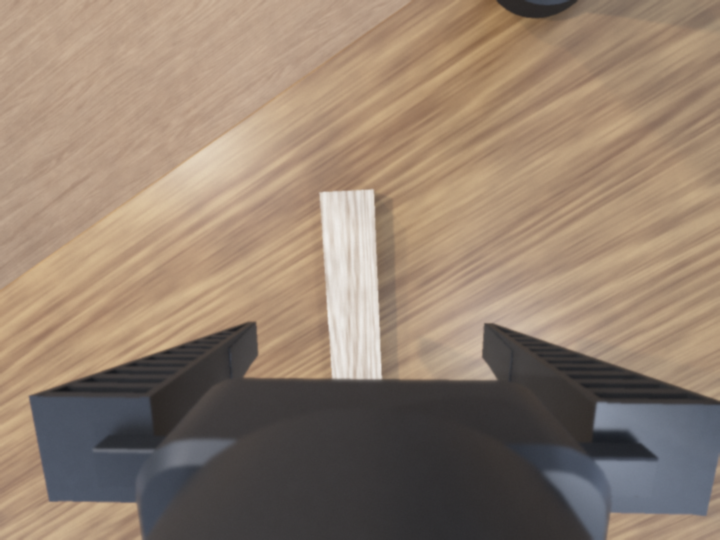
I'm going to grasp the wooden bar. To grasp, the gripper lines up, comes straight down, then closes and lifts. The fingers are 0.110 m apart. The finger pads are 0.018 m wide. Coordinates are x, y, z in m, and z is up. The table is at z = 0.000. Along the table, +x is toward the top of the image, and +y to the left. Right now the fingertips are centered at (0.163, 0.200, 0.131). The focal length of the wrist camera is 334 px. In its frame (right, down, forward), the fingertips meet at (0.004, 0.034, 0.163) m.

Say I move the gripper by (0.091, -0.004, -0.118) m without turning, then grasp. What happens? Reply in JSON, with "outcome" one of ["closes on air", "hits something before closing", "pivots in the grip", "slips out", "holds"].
{"outcome": "closes on air"}
